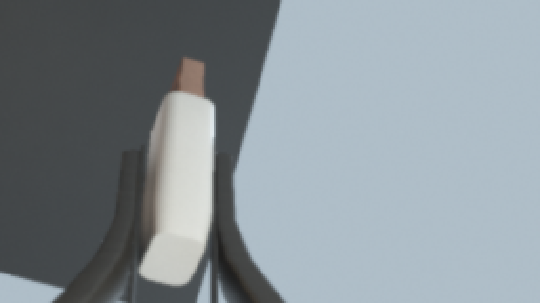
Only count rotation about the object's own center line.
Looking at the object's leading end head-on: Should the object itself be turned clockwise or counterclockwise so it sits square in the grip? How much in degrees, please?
clockwise, 15°
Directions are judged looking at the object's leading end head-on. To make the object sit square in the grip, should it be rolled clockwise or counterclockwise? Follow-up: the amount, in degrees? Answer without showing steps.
clockwise, 15°
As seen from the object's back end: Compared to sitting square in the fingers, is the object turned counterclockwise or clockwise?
clockwise
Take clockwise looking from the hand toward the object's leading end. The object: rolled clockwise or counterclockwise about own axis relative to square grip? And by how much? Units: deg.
clockwise, 15°
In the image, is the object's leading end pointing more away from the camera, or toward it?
away
